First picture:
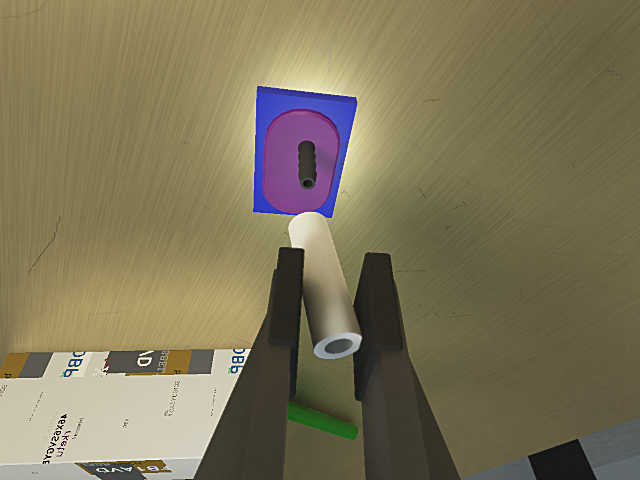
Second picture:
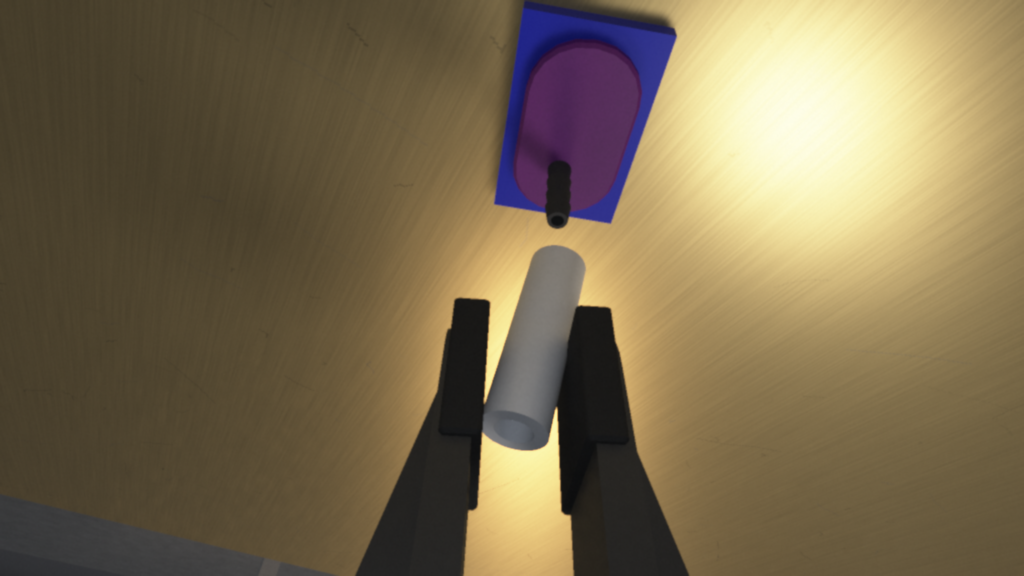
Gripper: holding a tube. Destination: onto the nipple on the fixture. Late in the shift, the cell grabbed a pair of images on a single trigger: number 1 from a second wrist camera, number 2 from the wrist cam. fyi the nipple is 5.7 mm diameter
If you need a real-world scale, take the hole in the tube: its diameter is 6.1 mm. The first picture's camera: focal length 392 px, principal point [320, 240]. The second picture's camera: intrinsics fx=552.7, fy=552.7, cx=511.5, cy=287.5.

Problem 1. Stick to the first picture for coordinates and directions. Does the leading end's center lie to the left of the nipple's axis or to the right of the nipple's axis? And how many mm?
0.5 mm left

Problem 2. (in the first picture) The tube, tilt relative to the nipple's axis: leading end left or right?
left

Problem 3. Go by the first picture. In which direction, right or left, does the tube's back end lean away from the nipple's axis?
right

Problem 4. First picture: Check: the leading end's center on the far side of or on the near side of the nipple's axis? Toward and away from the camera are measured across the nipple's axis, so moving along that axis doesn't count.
far side

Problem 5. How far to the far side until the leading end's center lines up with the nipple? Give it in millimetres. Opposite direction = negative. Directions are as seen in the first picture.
-1.9

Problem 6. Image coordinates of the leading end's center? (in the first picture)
[307, 225]

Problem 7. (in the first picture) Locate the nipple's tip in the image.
[307, 183]

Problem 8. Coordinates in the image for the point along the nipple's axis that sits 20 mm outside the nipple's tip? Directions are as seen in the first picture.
[309, 232]

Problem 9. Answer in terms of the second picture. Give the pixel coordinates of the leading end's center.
[558, 265]

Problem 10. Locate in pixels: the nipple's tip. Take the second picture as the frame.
[557, 220]

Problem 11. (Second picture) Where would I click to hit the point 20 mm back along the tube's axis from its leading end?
[536, 346]

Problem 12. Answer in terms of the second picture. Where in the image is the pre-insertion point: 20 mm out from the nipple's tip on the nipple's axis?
[554, 288]

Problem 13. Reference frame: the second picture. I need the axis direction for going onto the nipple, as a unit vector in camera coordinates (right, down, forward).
[0.08, -0.72, 0.69]

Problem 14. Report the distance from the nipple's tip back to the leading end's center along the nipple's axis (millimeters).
15.7

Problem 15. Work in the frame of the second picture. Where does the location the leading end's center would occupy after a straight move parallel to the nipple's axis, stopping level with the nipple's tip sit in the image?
[560, 213]

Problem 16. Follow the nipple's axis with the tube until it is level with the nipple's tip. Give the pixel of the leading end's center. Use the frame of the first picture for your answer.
[306, 188]
